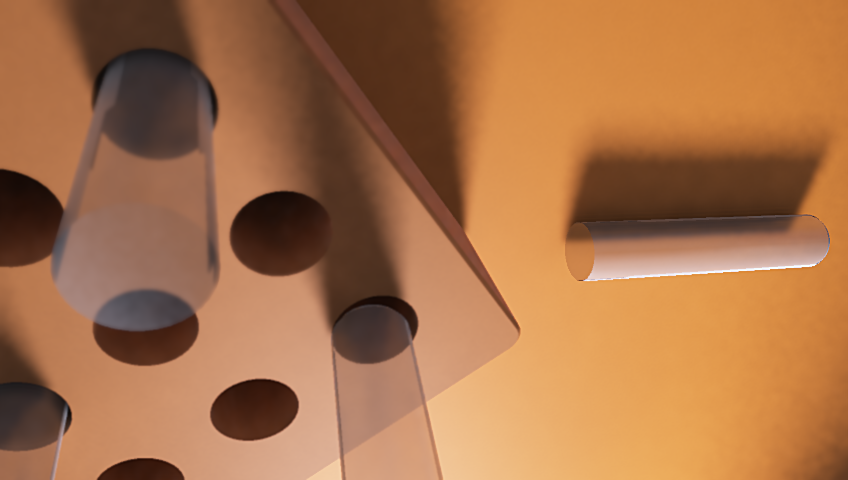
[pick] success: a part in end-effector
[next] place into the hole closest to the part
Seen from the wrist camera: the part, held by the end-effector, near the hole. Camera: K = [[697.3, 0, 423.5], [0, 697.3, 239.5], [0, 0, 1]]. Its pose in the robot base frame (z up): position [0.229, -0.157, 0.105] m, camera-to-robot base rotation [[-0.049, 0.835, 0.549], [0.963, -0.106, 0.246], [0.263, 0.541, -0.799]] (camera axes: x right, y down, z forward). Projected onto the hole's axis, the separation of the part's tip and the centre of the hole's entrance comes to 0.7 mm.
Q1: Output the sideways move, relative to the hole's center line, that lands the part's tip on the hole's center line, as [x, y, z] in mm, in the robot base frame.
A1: [0.4, 1.0, 0.0]
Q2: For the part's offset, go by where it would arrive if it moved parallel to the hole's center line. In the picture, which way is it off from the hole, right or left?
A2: left
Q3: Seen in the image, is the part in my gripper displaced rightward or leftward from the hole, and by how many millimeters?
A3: Leftward, 1 mm
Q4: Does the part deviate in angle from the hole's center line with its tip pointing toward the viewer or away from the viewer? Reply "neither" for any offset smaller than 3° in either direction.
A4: neither
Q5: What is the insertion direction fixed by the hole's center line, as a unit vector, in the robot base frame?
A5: [0.00, 0.00, -1.00]
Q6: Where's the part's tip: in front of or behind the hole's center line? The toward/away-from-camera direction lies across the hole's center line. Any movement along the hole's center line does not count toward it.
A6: In front
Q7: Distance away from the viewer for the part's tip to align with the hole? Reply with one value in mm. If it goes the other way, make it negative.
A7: 1
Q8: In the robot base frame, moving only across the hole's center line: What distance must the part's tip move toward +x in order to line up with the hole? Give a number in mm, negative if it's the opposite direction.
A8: 0
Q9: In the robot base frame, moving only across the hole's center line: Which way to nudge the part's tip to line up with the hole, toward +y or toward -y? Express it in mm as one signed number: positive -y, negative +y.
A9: -1
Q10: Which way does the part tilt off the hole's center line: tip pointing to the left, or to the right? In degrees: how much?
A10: Right, 5.8°
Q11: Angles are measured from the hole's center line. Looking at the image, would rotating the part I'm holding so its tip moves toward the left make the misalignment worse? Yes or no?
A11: No
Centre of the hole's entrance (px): (375, 330)
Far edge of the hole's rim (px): (385, 361)
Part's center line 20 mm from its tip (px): (386, 441)
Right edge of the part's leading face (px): (404, 323)
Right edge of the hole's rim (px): (417, 316)
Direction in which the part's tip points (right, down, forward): [-0.16, -0.55, 0.82]
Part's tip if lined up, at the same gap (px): (376, 333)
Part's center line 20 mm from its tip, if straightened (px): (403, 438)
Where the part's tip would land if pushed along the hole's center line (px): (369, 329)
